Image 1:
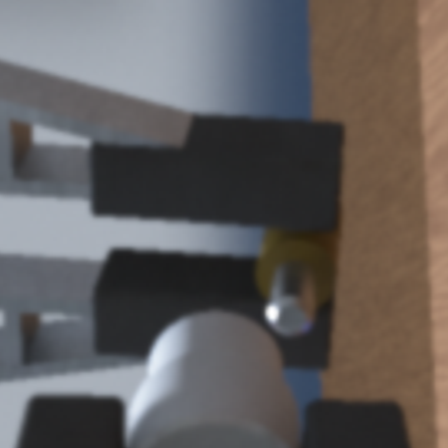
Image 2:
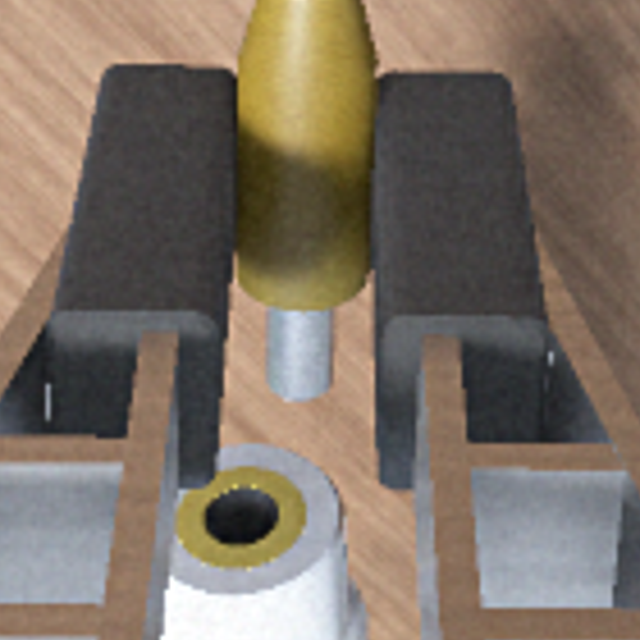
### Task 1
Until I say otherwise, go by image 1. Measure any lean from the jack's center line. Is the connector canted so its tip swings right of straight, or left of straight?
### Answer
Left

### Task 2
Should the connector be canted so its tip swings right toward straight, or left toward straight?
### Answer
Right

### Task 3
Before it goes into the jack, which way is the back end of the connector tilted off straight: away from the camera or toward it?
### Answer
The back end is tilted 3.6° toward the camera.

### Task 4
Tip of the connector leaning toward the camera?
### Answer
No

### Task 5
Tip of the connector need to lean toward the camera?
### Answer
Yes

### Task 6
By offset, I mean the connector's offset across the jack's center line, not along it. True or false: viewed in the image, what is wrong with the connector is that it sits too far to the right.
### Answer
True

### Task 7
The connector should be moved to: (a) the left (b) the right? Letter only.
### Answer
a

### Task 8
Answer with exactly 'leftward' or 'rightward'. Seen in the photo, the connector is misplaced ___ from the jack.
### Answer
rightward

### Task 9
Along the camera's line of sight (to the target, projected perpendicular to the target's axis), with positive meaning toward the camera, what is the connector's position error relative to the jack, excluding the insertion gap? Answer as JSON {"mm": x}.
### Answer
{"mm": 4.1}

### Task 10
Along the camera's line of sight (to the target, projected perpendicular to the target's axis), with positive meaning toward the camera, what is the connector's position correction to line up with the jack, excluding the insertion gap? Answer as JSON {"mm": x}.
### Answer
{"mm": -4.1}
